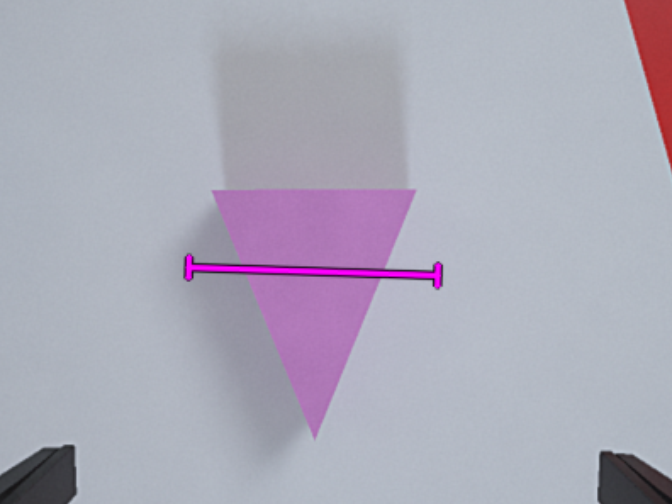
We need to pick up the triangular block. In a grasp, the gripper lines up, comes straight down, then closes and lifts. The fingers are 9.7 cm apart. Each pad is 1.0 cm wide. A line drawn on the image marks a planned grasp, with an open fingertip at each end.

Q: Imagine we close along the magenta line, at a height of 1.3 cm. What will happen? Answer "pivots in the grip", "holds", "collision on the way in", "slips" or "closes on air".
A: holds
